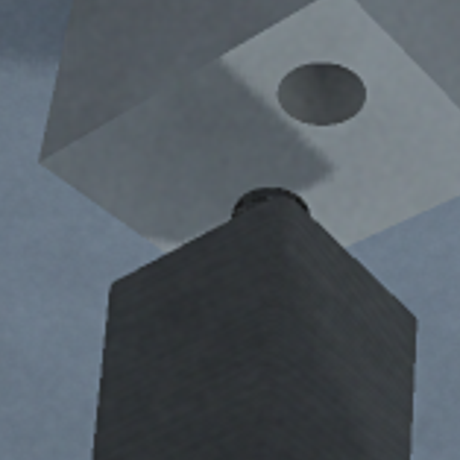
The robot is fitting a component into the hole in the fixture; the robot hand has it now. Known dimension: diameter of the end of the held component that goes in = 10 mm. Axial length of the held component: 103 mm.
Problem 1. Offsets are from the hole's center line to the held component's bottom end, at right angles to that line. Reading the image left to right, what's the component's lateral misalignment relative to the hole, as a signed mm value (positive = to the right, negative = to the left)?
-5.7 mm
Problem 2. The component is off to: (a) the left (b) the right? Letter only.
a
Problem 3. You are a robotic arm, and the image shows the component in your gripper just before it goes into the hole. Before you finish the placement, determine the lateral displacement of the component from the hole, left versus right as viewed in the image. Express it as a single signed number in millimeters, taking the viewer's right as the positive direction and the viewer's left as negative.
-5.7 mm
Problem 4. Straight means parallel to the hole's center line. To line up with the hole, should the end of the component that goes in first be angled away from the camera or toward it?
toward
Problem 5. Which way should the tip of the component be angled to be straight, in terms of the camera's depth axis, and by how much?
Toward the camera, 6.2°
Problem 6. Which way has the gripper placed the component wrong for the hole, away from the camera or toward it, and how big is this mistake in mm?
Away from the camera, 11.2 mm.
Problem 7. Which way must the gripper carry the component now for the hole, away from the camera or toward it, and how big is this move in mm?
Toward the camera, 11.2 mm.
